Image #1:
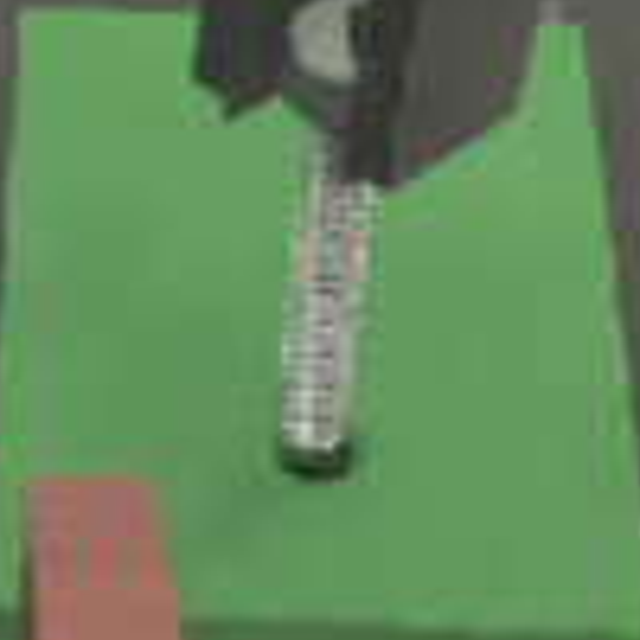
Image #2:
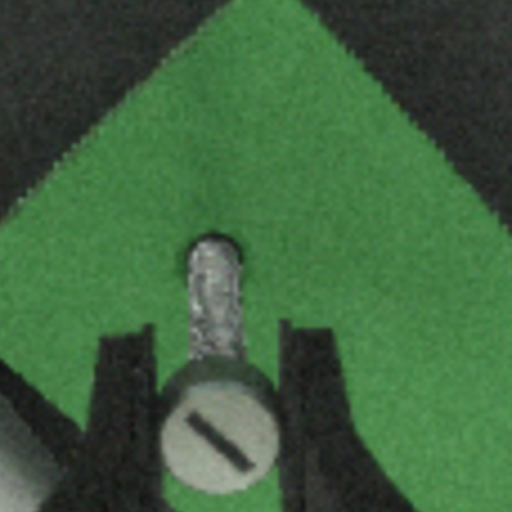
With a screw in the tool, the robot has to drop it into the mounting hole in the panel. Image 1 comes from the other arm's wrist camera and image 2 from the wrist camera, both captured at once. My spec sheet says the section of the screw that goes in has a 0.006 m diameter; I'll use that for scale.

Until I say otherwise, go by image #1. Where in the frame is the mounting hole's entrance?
[315, 446]
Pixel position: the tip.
[307, 430]
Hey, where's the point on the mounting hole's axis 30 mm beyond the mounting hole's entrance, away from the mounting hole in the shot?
[346, 190]
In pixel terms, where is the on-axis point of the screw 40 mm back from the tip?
[350, 73]
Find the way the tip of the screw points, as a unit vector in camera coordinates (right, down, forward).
[0.02, 0.68, 0.73]
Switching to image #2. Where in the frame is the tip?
[214, 260]
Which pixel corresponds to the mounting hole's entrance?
[214, 262]
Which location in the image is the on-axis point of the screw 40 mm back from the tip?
[219, 419]
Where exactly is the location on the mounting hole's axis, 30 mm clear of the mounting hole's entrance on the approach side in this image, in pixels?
[217, 369]
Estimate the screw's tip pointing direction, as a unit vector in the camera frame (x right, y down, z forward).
[0.00, -0.47, 0.88]
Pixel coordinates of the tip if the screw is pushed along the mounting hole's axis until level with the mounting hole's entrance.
[214, 252]
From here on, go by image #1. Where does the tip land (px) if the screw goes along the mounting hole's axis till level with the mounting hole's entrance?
[304, 454]
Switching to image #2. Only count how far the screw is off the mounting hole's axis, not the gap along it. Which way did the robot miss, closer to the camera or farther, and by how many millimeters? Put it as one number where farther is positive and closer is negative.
-1.4 mm
